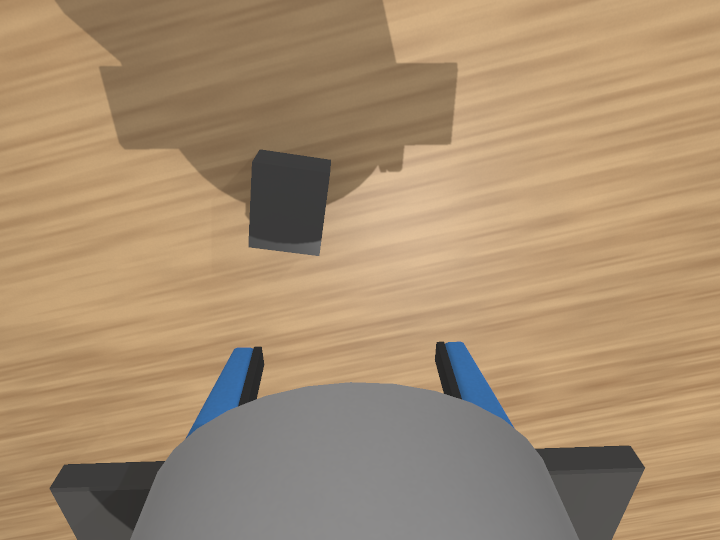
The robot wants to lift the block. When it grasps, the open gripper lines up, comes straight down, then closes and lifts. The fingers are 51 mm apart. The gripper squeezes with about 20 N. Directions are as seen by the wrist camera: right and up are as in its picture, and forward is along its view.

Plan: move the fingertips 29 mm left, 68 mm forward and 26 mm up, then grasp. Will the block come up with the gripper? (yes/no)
no

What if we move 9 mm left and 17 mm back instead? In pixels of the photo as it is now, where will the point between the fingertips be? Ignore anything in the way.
[313, 365]

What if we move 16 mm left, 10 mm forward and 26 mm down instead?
[298, 428]
